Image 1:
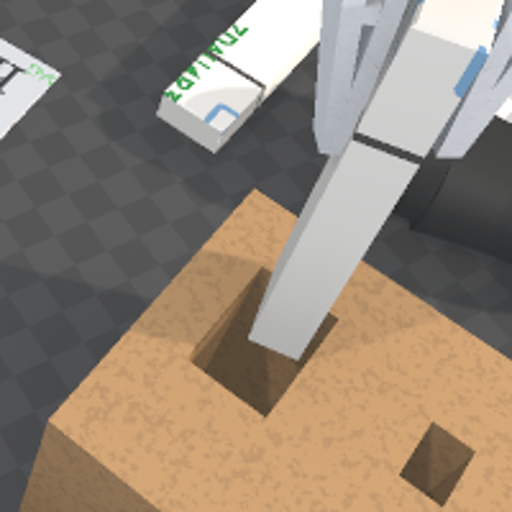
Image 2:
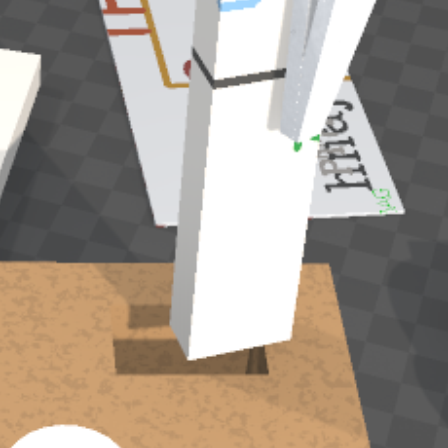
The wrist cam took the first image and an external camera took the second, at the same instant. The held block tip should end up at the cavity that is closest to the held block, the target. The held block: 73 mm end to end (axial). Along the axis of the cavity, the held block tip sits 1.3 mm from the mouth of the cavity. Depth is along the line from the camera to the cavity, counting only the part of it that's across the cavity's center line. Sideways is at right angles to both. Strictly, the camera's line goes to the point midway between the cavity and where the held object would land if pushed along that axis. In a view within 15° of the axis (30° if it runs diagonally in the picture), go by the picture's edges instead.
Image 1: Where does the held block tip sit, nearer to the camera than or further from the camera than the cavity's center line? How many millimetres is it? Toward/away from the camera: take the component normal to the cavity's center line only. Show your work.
Image 1: lower end at [286, 309], cavity at [264, 338]
Image 2: lower end at [229, 333], cavity at [188, 339]
Let g be the gap along the axis, d the offset away from image 1's camera, and s the offset to the right in image 1
s ≈ 0.6 mm
In image 1 it looks 6.1 mm out along the axis: 0.56 g + 0.83 d = 6.1
In image 2 it looks 6.5 mm across the axis (right is positive): 0.96 d + 0.27 s = 6.5
Solving: g = 1.1 mm, d = 6.6 mm
So: 6.6 mm further
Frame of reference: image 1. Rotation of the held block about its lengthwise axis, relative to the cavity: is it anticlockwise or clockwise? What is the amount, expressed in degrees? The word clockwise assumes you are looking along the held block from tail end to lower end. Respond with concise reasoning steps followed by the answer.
Across its lower end, its midline runs from [265, 300] to [308, 318]
Matched to the cavity, that would run from [267, 296] to [306, 323]
So it's rolled about 14° anticlockwise
So: 14° anticlockwise
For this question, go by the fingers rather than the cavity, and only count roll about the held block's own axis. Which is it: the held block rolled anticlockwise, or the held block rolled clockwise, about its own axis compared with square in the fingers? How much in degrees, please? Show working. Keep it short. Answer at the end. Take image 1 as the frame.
Across its lower end, its midline runs from [265, 300] to [308, 318]
Square in the fingers, that would run from [264, 308] to [309, 310]
So it's rolled about 24° clockwise
So: 24° clockwise
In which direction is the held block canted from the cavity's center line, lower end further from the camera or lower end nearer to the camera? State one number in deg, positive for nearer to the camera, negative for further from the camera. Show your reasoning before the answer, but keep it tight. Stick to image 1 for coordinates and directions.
Lower end at [286, 309]
50 mm back along its center line: [392, 120]
If it were straight, that would be at [407, 120]
The difference has a component of 6.5 px nearer to the camera
At about 5.39 px/mm, that's 6.5 / 5.39 = 1.2 mm
Its tail end leans asin(1.2 / 50) = 1° that way, so its lower end points further from the camera
So: -1
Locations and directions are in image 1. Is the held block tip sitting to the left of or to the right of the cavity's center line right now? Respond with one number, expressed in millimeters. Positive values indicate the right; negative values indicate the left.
0.6
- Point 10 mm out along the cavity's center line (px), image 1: [282, 308]
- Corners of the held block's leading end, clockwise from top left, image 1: [278, 264], [321, 281], [295, 358], [250, 339]
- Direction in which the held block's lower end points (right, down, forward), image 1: [-0.06, 0.57, 0.82]
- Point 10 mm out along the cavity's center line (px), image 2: [194, 294]
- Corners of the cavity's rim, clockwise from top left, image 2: [109, 305], [257, 305], [269, 374], [115, 374]
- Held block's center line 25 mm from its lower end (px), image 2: [243, 214]
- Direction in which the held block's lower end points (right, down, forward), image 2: [-0.03, 0.75, 0.66]
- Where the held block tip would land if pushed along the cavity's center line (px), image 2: [228, 339]
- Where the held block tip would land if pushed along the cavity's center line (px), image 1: [284, 313]
